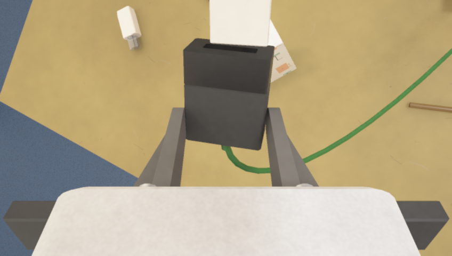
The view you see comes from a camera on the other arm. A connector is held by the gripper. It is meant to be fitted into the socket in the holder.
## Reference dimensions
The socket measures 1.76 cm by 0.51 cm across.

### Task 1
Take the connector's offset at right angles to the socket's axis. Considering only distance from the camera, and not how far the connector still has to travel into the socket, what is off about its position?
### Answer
It is too close to the camera
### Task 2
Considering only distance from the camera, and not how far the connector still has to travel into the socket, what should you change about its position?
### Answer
Move it farther from the camera
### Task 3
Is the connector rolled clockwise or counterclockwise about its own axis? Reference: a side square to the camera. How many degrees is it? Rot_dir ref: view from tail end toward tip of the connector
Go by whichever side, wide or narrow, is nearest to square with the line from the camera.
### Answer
Clockwise, 8.7 degrees
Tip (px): (239, 43)
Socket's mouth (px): (230, 48)
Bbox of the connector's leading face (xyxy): [209, 39, 268, 47]
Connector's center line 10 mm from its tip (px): (240, 7)
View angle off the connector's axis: 74.1 degrees
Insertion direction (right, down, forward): [-0.04, 0.86, 0.52]
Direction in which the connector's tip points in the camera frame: [-0.01, 0.86, 0.51]
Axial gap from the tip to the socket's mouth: 4.2 mm
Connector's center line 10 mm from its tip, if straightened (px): (241, 8)
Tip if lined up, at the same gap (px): (231, 35)
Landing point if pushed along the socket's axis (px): (238, 56)
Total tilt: 2.0 degrees
